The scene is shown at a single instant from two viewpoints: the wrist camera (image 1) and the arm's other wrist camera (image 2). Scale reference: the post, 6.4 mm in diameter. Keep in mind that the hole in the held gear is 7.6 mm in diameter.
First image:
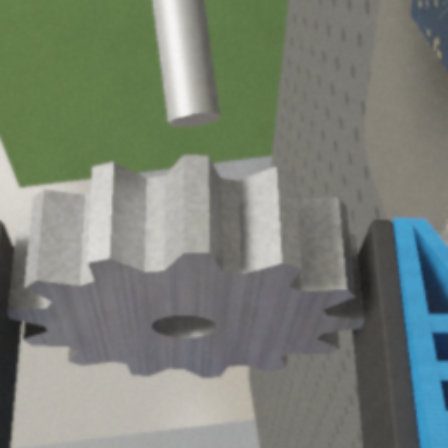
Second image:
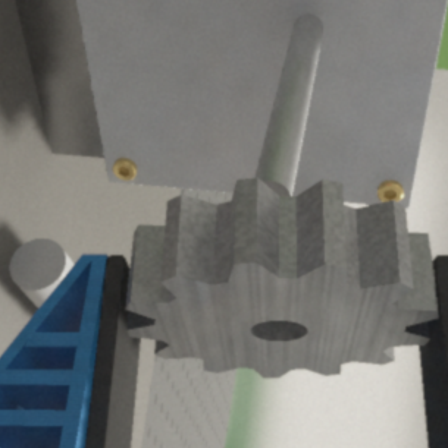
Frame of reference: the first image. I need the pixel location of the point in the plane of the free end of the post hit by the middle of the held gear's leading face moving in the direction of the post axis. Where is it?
[168, 125]
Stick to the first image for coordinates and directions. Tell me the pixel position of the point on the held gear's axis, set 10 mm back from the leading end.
[184, 320]
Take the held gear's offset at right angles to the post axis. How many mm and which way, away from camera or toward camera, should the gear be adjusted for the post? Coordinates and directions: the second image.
1.6 mm away from the camera.
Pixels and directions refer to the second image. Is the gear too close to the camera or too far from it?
Too close
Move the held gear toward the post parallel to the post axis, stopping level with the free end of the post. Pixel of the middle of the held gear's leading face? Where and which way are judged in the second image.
[291, 193]
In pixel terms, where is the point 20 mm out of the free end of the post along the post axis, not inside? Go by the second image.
[250, 288]
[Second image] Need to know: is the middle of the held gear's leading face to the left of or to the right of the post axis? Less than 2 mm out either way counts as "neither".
right
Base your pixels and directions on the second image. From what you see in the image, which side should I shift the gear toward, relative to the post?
The left
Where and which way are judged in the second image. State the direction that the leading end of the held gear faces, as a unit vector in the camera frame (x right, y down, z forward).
[0.03, -0.89, 0.45]
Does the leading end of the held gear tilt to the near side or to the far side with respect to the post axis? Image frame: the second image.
near side
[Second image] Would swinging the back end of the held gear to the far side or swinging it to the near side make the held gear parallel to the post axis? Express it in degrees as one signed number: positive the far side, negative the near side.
-19
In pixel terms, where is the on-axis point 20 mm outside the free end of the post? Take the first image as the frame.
[216, 282]
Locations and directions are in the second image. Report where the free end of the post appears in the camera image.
[270, 197]
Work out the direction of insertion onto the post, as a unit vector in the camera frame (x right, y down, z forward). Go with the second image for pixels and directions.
[0.17, -0.68, 0.71]
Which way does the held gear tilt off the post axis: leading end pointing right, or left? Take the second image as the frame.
left
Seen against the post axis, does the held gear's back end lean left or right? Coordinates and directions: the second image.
right
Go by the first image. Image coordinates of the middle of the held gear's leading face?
[184, 243]
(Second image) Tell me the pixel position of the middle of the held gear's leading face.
[279, 258]
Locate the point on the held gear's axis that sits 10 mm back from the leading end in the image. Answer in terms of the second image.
[279, 325]
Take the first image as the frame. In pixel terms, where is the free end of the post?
[194, 119]
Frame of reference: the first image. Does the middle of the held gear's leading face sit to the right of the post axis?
no
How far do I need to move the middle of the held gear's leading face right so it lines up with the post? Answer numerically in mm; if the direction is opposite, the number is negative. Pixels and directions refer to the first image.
3.2
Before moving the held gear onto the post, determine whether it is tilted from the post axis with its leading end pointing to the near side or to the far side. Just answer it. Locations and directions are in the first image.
far side
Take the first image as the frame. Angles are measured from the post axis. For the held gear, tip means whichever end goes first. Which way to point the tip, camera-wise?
Toward the camera.
